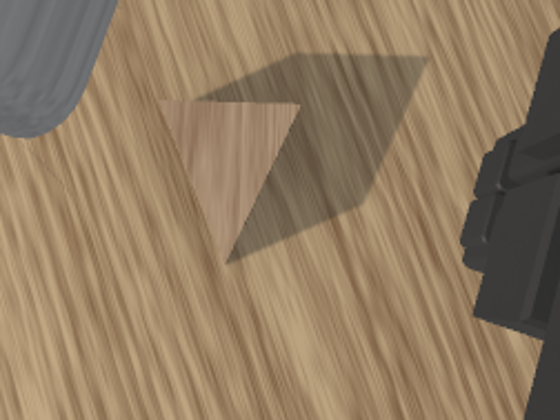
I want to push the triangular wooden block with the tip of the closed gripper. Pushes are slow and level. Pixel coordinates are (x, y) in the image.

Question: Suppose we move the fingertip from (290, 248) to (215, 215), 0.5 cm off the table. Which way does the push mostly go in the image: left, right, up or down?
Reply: left

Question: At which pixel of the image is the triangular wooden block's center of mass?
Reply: (228, 159)

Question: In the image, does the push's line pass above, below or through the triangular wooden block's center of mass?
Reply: Below it

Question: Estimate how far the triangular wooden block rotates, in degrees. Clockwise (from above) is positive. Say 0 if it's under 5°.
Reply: 36
